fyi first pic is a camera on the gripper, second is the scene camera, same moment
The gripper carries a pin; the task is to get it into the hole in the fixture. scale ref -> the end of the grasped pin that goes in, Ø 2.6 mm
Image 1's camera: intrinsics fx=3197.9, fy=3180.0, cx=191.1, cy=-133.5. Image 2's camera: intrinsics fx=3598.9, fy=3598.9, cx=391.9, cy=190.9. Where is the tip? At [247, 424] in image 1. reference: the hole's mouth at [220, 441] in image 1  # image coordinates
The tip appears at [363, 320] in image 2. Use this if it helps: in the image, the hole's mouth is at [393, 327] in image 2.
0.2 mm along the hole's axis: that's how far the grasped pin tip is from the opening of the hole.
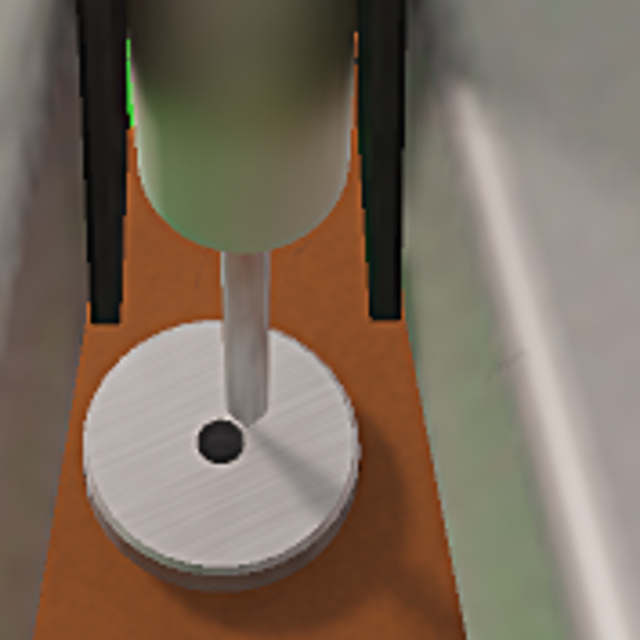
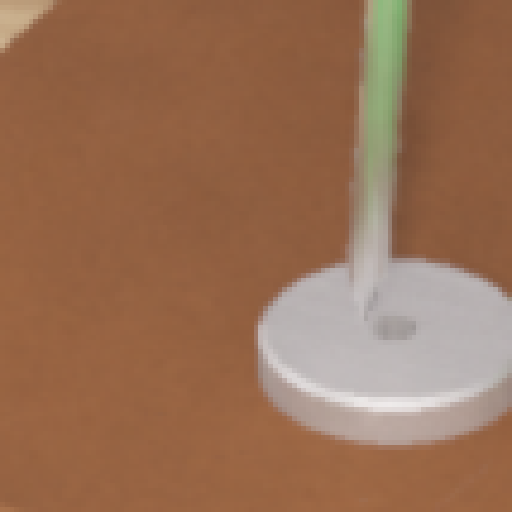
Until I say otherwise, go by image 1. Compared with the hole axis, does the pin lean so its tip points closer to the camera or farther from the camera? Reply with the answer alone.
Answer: farther
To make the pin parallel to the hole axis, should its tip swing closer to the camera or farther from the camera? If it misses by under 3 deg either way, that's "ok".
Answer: closer
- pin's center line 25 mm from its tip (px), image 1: [245, 267]
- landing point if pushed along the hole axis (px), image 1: [247, 425]
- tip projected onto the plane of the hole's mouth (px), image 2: [363, 322]
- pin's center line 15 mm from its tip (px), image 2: [380, 105]
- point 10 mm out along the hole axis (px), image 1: [218, 371]
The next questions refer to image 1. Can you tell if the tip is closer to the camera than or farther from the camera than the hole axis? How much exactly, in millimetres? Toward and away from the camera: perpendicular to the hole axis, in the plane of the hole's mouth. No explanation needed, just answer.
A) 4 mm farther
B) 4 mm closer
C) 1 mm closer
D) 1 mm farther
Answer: D
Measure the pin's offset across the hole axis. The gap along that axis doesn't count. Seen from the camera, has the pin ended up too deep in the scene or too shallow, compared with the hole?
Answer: Too deep
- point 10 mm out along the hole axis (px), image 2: [395, 189]
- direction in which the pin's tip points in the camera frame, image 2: [-0.07, 0.88, 0.47]
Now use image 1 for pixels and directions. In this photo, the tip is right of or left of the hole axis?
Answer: right
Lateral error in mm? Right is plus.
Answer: 2 mm
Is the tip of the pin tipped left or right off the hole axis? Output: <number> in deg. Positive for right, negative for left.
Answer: 0
